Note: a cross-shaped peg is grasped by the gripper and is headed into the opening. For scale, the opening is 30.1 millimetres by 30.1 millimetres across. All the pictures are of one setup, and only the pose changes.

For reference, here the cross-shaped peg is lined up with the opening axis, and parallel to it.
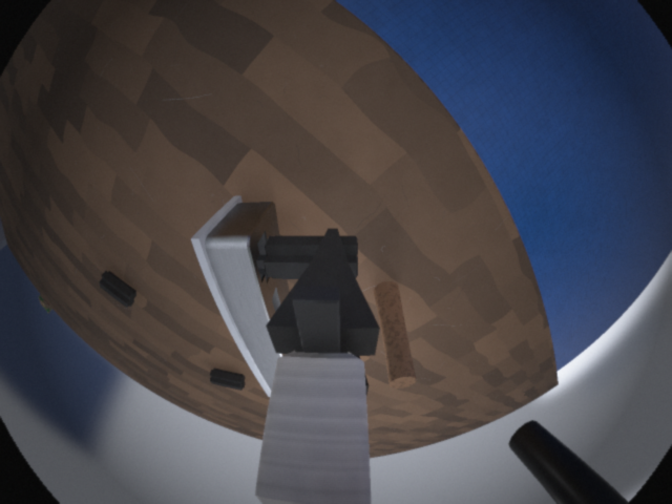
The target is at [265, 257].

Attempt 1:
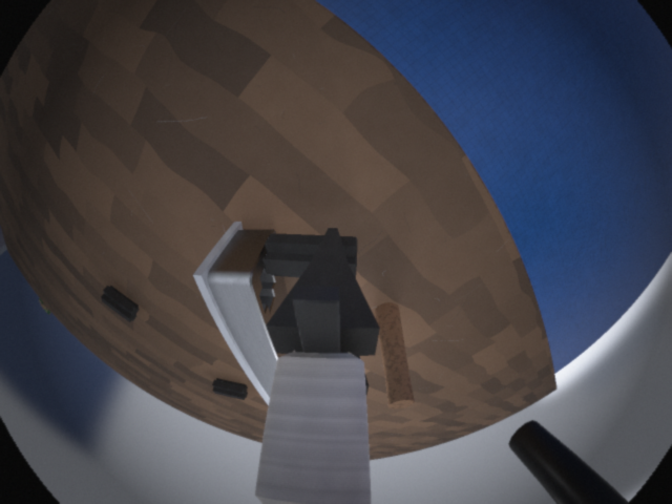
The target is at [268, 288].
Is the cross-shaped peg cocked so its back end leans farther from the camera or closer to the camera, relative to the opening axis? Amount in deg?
2° closer
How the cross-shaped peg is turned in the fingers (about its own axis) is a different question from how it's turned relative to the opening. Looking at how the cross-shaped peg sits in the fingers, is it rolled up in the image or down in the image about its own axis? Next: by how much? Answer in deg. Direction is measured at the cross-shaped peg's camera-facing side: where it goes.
0°
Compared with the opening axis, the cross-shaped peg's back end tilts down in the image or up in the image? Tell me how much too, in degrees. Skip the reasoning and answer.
3° down
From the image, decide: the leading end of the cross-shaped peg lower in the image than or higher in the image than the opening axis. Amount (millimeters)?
22.5 mm higher
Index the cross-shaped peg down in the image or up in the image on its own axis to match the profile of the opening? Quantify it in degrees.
0°
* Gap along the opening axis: 1.2 mm

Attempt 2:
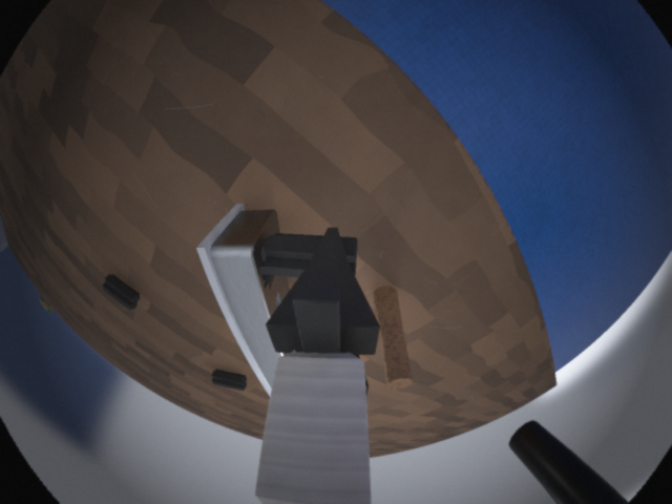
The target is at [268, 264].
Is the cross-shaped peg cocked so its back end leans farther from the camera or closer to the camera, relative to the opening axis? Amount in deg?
4° closer
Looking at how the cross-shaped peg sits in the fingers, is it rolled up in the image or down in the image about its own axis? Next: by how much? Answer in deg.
24° down
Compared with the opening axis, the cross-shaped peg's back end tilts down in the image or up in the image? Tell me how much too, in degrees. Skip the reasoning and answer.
4° down
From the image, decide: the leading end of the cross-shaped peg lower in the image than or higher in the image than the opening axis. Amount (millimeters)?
7.6 mm higher
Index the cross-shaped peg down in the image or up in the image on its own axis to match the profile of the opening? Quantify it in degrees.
24° up
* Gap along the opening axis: 2.4 mm

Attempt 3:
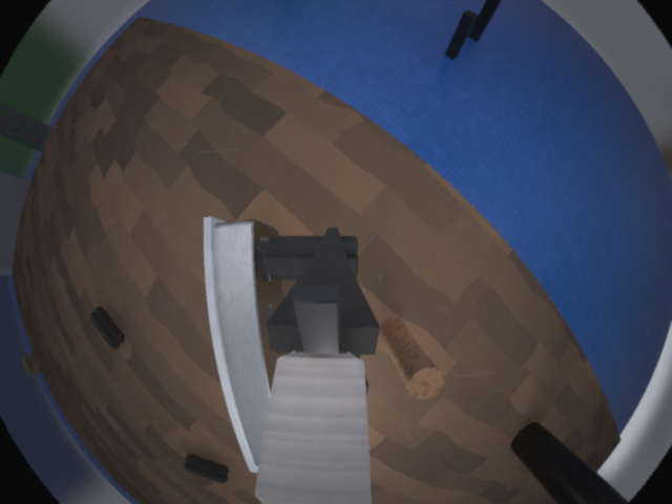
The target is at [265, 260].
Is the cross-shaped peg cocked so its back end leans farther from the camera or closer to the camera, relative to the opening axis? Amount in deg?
1° farther
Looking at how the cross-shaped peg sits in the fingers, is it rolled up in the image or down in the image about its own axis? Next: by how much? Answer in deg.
10° up
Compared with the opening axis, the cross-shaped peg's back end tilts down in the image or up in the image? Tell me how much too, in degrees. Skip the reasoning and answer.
4° down
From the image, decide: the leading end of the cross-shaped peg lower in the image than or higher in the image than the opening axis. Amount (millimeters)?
1.6 mm higher
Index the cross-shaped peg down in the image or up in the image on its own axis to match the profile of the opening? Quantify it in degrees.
26° up
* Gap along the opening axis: 5.5 mm

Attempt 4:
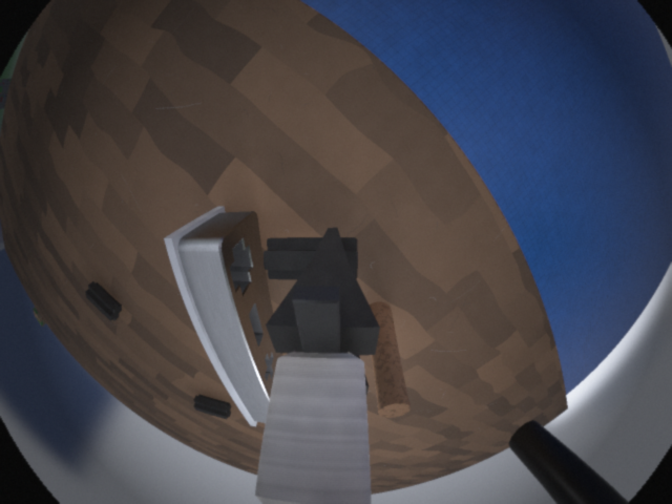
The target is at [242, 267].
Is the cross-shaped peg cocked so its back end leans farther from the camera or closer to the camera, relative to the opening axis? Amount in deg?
0°
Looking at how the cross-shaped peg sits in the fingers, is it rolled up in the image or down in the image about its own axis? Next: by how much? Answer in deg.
28° up
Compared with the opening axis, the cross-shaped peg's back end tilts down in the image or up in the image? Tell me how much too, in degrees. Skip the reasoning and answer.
0°
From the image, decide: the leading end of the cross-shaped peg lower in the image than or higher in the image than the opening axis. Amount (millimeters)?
6.2 mm higher
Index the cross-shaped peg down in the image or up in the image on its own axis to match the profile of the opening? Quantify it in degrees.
19° down
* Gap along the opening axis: 13.3 mm

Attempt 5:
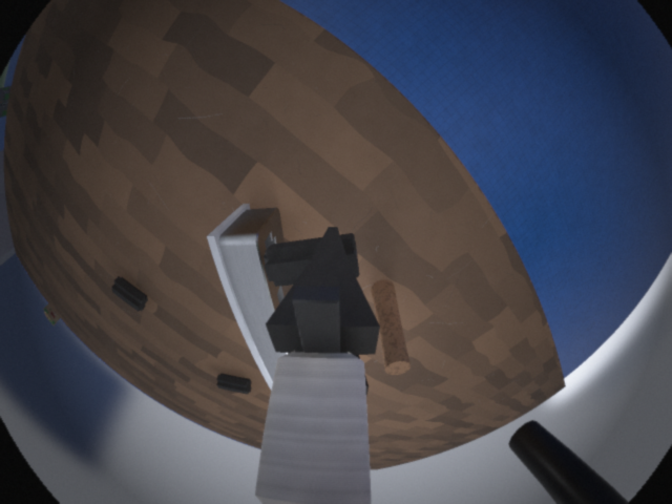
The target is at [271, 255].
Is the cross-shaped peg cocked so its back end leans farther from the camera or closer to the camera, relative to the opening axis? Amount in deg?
4° closer
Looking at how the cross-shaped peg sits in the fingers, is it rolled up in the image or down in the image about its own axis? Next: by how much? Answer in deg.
14° up
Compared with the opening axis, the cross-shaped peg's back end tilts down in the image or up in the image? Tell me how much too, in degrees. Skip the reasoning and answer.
6° up
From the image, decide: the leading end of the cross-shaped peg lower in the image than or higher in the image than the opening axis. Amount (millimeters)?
7.2 mm lower
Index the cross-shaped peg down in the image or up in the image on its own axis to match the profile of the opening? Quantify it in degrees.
10° down
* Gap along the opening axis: 5.9 mm

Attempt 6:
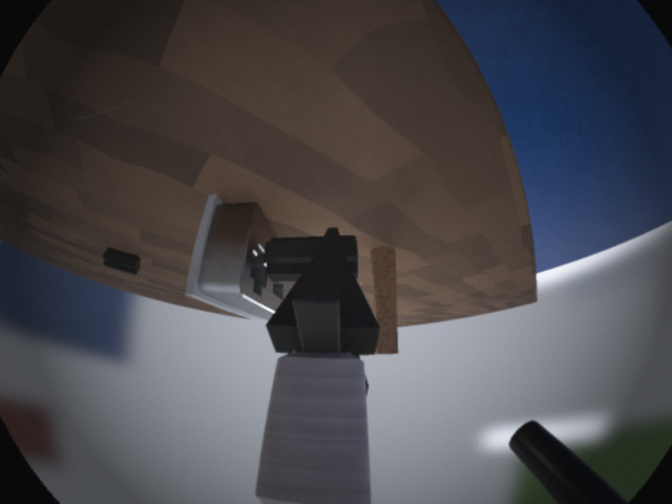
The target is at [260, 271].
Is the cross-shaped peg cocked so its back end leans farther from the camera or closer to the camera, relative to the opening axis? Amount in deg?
1° closer
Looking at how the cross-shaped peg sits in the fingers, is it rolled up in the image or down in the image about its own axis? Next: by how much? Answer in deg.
27° down
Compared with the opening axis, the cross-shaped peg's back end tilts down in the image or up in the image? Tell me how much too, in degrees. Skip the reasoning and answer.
2° up
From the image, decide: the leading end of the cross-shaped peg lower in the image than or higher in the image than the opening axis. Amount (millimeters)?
7.7 mm higher
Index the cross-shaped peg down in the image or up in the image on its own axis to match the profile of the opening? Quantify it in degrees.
7° down
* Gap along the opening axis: 5.7 mm

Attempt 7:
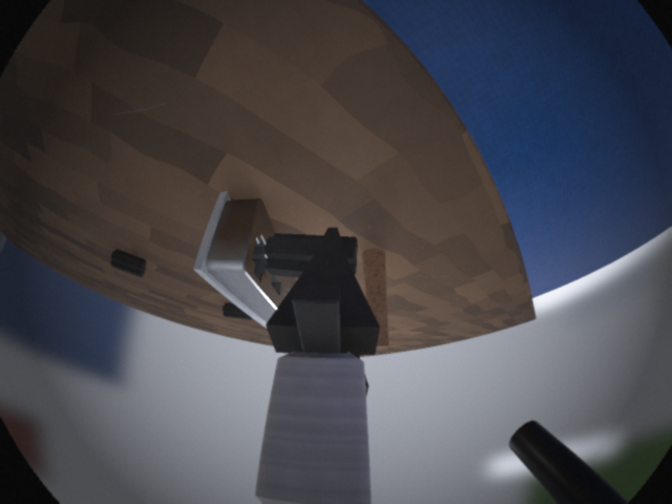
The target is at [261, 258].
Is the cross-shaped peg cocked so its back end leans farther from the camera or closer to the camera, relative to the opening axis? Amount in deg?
7° closer
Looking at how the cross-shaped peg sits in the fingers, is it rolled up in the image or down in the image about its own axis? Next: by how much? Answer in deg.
29° down
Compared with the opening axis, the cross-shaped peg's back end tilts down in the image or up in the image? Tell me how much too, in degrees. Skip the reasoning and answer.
3° down
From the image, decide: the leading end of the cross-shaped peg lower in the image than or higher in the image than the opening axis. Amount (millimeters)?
3.3 mm higher
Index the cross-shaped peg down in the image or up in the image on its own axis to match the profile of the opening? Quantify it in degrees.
2° up
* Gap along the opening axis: 11.9 mm
